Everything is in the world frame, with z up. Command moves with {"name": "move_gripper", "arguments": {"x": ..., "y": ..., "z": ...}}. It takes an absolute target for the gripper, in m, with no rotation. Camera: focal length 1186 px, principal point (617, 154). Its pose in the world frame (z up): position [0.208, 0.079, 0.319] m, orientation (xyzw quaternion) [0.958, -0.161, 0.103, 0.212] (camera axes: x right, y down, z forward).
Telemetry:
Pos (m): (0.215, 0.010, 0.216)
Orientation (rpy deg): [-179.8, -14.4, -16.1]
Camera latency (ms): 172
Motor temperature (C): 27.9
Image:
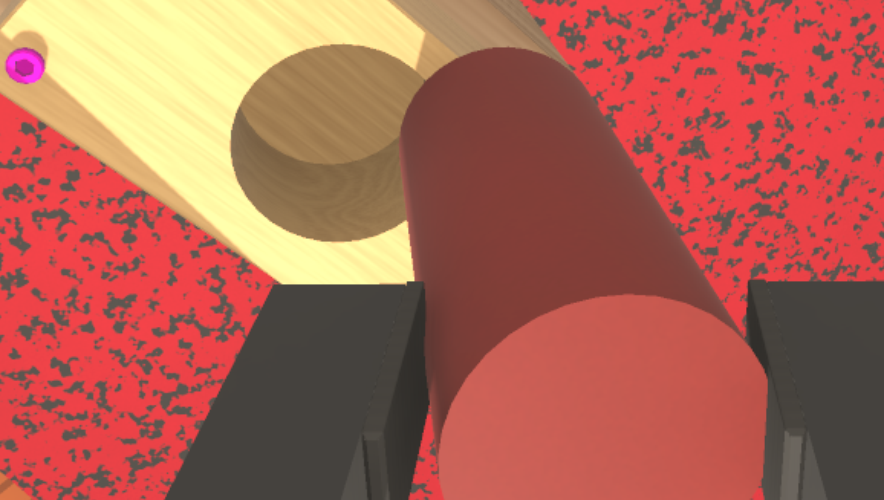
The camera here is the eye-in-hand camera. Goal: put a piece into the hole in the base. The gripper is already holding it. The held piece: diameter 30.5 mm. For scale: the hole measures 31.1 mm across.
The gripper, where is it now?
(0.215, 0.010, 0.216)
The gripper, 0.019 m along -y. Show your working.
Now at (0.215, 0.010, 0.216)
Move by (0.000, -0.019, 0.000)
x: 0.215 + 0.000 = 0.215
y: 0.010 - 0.019 = -0.009
z: 0.216 + 0.000 = 0.216
=> {"name": "move_gripper", "arguments": {"x": 0.215, "y": -0.009, "z": 0.216}}
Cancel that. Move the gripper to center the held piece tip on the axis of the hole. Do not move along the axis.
{"name": "move_gripper", "arguments": {"x": 0.193, "y": 0.018, "z": 0.216}}
